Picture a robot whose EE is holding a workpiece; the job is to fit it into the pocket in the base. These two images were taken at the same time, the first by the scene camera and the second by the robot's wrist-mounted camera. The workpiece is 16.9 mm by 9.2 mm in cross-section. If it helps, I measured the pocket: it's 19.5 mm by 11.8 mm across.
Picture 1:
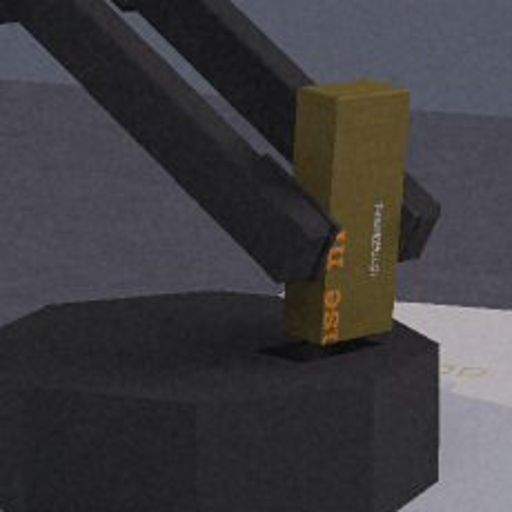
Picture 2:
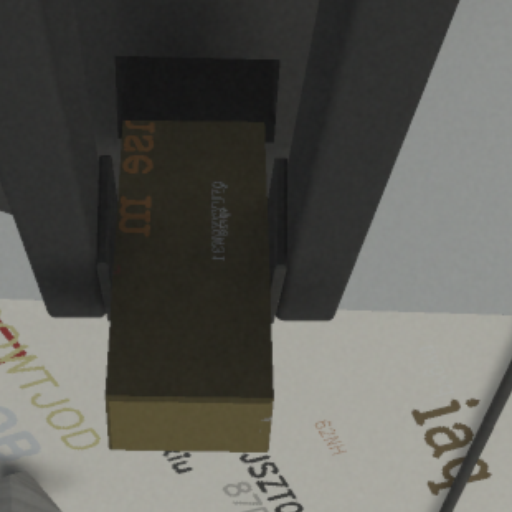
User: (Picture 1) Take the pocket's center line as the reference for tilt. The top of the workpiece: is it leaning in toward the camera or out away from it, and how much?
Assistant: In toward the camera, 2 degrees
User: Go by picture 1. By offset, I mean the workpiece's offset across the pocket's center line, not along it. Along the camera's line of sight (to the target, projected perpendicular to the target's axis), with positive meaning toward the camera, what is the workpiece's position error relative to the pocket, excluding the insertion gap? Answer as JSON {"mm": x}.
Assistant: {"mm": 3.4}
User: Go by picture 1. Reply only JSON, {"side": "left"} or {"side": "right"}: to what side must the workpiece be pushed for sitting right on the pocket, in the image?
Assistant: {"side": "left"}
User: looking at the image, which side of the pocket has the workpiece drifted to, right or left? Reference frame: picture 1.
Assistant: right
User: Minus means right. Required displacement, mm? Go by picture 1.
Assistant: 3.1 mm
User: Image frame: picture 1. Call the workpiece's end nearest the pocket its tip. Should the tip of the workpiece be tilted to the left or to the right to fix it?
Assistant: The tip should be tilted to the right.
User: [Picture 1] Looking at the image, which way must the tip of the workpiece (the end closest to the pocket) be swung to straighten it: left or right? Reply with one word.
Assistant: right
